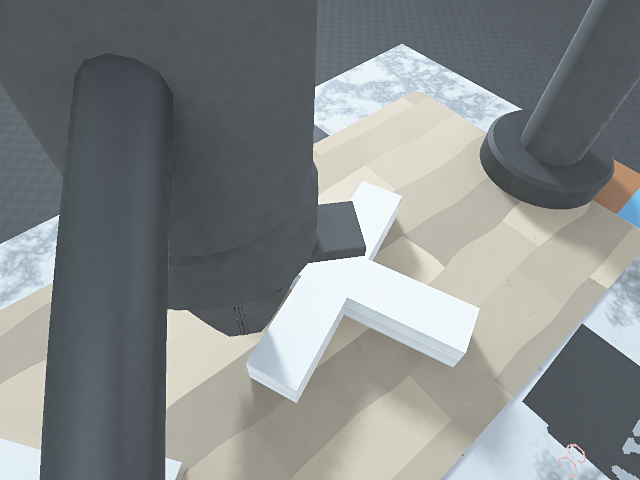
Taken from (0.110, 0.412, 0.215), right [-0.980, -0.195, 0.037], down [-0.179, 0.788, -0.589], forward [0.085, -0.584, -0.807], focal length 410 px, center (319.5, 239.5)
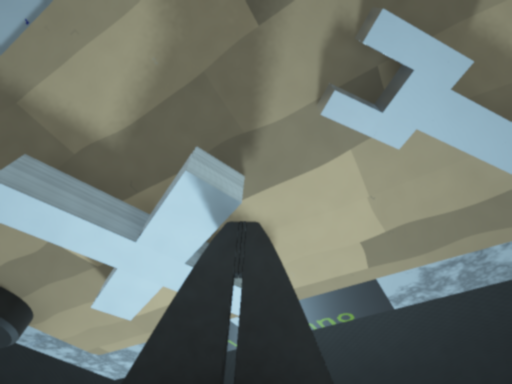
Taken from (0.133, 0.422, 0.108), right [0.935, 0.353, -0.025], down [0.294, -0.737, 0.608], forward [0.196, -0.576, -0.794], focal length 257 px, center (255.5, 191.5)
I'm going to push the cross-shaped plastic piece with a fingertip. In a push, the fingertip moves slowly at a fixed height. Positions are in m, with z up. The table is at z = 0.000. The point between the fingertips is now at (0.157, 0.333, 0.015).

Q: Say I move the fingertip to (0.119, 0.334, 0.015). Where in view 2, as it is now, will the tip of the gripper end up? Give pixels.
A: (168, 201)

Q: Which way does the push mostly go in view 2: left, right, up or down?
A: left

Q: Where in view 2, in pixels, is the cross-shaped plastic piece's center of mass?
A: (156, 251)

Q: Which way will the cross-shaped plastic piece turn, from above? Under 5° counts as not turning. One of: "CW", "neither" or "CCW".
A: CCW
